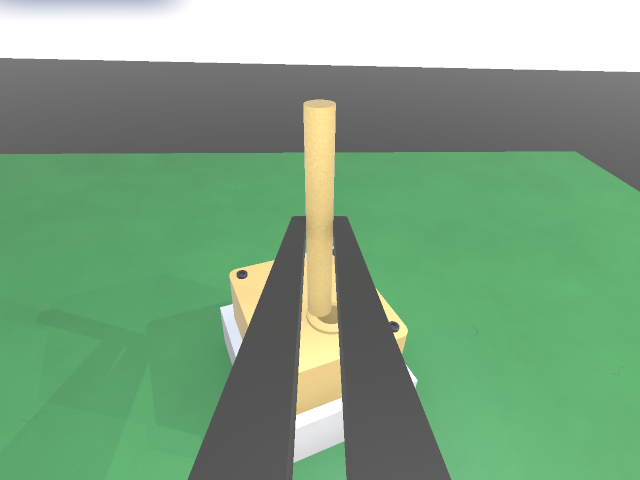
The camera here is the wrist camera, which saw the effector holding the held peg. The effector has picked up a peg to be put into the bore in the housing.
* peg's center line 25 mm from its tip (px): [319, 259]
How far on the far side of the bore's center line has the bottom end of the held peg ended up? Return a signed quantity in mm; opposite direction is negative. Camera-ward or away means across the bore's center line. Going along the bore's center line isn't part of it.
+1.4
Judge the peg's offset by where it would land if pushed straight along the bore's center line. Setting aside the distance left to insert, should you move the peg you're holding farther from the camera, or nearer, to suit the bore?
Nearer
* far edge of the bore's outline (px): [331, 303]
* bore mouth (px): [330, 312]
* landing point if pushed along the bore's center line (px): [319, 309]
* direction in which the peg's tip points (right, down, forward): [0.00, 0.84, 0.55]
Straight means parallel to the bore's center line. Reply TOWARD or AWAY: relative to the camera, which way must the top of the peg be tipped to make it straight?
TOWARD
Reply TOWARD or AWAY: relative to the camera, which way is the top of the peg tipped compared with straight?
AWAY
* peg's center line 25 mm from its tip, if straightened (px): [322, 260]
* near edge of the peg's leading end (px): [318, 316]
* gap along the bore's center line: 0.4 mm
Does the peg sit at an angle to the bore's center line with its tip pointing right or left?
right
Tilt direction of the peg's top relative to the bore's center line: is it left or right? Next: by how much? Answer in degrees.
3 deg left
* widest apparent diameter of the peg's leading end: 23 px
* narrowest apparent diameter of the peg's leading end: 16 px
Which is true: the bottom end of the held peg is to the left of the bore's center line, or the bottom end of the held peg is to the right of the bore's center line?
left
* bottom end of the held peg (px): [319, 308]
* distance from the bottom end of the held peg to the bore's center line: 4.8 mm
